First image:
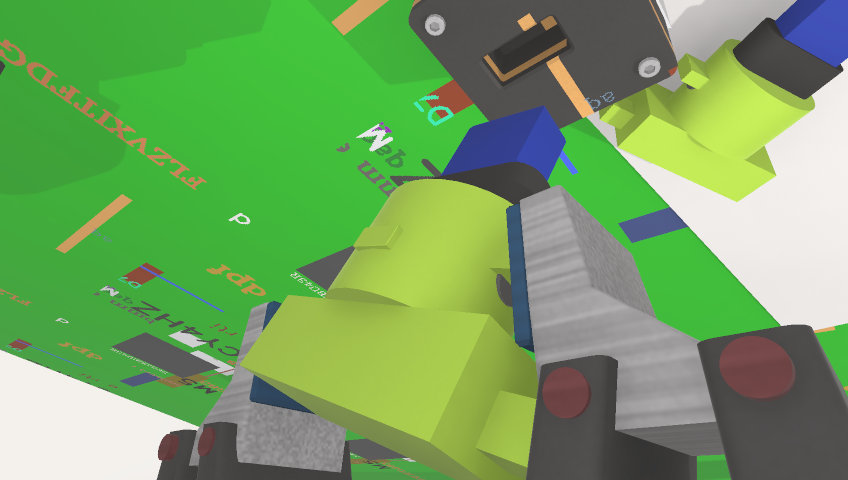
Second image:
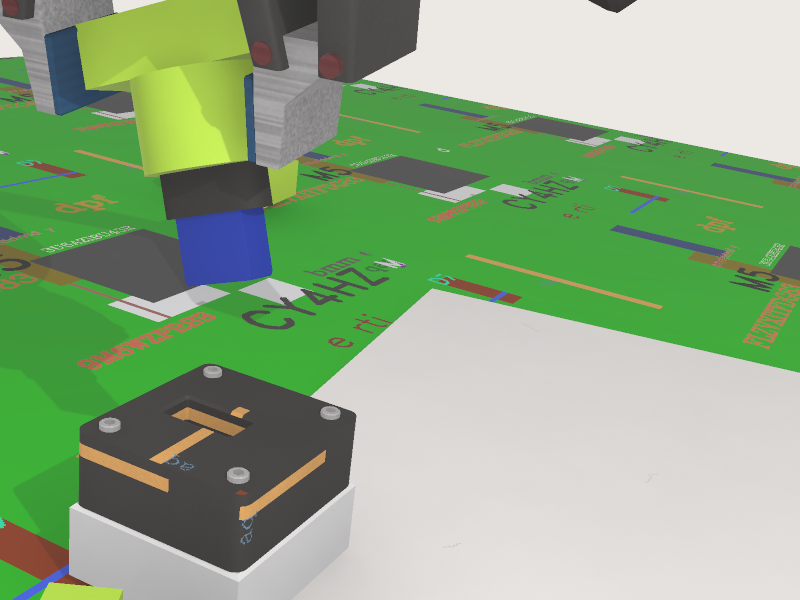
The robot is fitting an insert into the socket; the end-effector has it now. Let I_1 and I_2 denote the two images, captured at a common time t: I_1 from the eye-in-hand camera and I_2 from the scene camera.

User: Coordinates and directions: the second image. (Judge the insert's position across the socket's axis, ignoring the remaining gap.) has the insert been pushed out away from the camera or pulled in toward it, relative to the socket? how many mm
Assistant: pushed out away from the camera, 2 mm

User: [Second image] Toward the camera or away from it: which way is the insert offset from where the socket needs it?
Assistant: Away

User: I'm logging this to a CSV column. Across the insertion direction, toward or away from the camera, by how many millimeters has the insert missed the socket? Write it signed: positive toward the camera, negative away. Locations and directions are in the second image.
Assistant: -2

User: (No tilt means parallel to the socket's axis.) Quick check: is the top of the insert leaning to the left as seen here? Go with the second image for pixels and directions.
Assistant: Yes.

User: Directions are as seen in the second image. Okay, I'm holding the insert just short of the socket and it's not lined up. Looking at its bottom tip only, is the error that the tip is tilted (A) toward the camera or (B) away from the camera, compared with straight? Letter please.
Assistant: A

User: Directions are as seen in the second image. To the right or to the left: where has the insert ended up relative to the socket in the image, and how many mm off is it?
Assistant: To the right, 3 mm

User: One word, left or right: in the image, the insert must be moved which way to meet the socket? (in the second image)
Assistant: left
